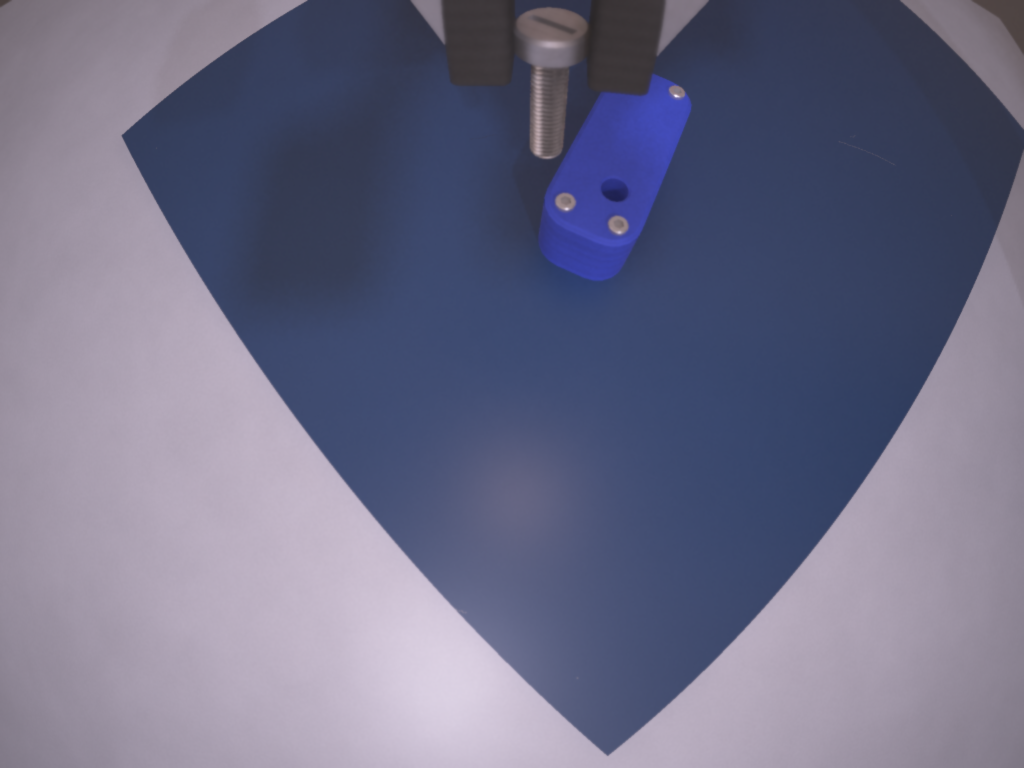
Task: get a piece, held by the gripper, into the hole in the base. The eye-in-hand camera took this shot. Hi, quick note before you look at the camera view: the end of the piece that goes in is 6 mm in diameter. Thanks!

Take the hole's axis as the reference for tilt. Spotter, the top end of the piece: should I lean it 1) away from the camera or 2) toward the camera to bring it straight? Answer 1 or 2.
2
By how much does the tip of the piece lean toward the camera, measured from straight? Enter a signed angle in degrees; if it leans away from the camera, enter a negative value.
6°
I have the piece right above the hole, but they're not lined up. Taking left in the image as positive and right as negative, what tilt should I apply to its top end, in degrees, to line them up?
-4°
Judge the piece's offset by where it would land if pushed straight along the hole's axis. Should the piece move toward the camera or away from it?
away
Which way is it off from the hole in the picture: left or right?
Left
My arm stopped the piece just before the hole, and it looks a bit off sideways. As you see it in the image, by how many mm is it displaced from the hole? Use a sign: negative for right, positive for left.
+15.9 mm
